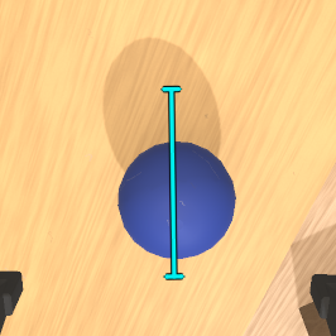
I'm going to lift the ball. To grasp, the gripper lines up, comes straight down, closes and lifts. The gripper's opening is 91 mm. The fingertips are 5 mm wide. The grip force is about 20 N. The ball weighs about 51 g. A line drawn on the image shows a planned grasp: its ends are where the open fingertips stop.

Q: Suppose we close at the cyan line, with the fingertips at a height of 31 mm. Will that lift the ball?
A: Yes
